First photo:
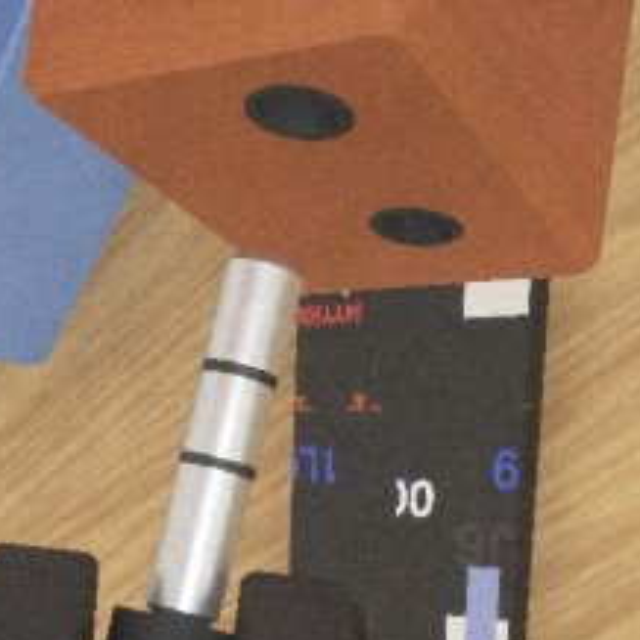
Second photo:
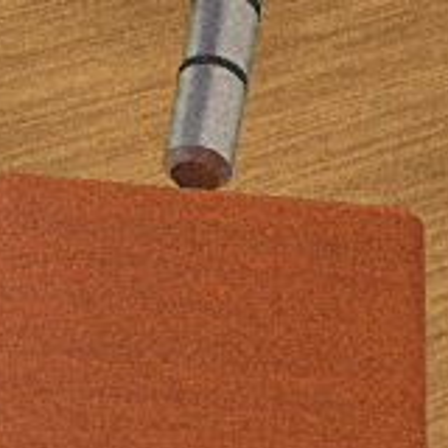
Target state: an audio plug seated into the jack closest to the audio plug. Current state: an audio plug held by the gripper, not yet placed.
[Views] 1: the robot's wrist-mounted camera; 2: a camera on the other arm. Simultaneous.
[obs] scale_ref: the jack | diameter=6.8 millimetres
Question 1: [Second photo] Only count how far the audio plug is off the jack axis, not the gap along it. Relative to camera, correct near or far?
Near

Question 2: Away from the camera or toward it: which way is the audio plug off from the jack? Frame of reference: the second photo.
away

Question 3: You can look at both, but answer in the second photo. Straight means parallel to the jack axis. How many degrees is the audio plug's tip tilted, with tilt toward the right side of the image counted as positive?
-8.0°

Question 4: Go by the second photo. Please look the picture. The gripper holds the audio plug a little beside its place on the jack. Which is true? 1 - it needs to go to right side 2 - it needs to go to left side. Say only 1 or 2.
2

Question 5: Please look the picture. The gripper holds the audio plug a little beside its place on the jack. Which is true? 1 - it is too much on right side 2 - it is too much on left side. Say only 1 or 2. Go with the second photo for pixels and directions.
1

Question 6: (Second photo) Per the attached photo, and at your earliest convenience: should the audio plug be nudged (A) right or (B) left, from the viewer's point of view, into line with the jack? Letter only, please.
B
